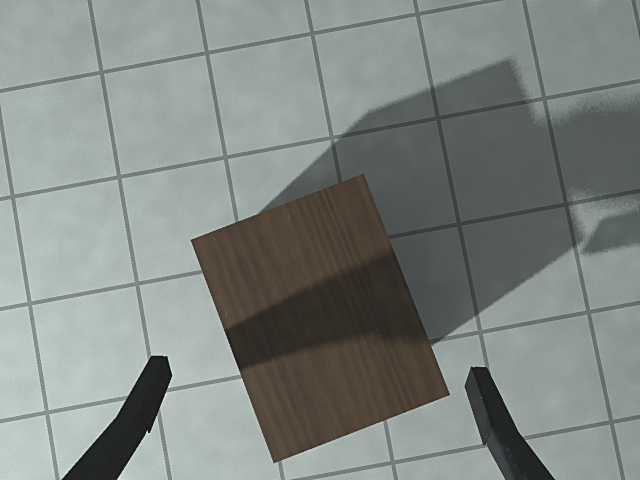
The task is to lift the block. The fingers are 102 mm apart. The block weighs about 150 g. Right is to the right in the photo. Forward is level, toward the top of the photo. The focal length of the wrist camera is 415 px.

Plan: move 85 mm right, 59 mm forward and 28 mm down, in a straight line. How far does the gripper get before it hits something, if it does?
About 24 mm
